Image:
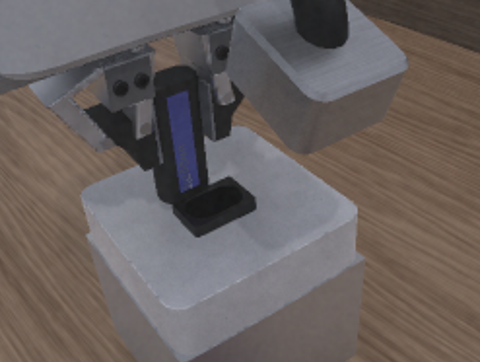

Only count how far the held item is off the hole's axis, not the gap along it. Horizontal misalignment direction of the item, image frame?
left

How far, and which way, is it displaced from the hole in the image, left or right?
12 mm left

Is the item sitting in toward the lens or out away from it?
out

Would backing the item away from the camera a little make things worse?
Yes
